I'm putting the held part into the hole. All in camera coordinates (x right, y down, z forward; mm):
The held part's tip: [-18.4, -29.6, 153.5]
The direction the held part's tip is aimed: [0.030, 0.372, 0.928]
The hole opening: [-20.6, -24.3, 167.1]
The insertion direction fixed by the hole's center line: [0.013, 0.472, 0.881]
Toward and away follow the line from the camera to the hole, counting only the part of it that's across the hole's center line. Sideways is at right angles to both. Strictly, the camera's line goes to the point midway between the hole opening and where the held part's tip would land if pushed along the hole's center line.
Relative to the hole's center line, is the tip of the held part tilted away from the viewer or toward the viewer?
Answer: Away

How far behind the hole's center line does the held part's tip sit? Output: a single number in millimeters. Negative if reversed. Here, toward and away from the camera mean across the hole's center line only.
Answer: -2.2

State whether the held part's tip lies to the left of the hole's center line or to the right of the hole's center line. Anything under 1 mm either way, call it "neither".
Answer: Right
